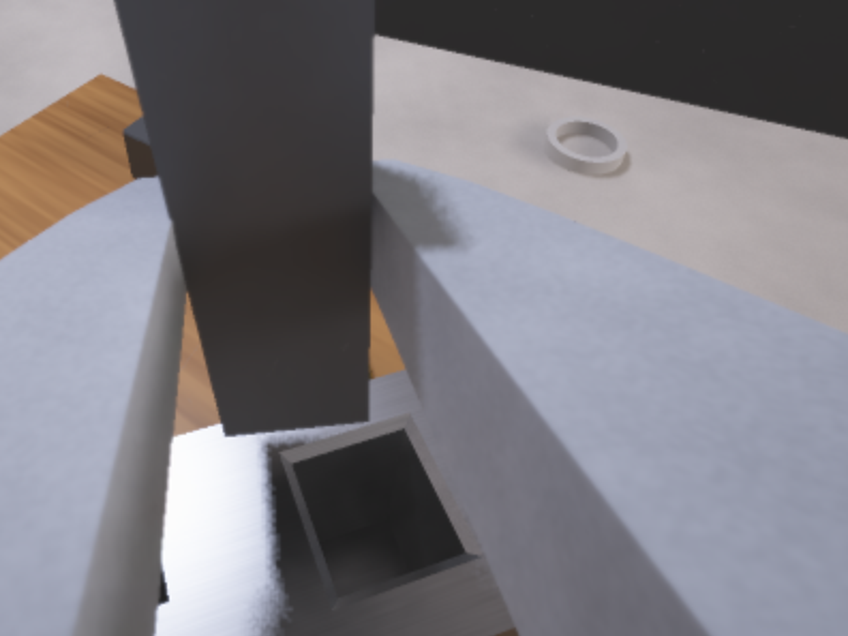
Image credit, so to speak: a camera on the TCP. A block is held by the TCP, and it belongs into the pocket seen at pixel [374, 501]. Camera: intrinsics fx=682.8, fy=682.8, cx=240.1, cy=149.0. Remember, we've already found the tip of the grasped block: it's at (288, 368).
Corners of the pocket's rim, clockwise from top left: (291, 458), (405, 423), (468, 548), (338, 594)
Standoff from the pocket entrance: 25.8 mm
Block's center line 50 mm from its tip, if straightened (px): (285, 161)
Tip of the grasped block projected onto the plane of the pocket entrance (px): (290, 438)
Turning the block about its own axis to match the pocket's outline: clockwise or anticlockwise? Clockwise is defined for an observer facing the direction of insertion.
Anticlockwise
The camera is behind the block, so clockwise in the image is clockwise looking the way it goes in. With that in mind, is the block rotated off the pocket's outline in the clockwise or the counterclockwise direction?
It's rotated off in the clockwise direction.
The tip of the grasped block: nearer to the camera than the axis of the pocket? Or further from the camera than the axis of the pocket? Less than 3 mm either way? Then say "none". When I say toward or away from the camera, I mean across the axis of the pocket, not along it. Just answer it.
Further
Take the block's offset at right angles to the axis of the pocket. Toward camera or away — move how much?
10.2 mm toward the camera.
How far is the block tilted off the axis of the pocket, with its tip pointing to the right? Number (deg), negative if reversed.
3
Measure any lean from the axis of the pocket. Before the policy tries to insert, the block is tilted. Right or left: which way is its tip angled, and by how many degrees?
Right, 3 degrees
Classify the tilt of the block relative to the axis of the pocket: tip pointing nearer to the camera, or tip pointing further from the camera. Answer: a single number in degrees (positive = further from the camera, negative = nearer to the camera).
1
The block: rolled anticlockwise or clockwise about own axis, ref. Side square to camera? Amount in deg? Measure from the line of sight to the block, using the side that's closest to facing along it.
0°
